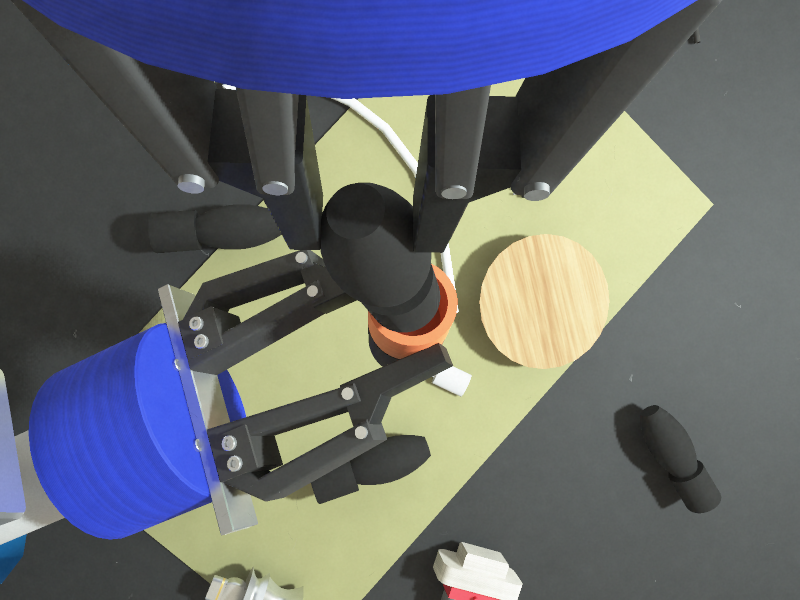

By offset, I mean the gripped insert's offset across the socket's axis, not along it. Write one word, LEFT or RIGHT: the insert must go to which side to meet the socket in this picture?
RIGHT

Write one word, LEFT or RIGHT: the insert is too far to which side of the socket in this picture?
LEFT

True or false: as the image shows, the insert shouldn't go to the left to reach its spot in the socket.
True

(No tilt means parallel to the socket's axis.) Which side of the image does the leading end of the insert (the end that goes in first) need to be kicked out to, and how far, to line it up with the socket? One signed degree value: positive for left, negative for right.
10°

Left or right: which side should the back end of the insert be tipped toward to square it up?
Right

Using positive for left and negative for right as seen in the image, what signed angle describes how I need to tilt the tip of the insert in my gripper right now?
10°

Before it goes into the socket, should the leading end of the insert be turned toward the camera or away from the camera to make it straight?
toward

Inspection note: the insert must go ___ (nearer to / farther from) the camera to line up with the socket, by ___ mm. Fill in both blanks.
Farther from, 1.4 mm

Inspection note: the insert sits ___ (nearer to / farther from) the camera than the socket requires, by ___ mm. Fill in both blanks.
Nearer to, 1.4 mm
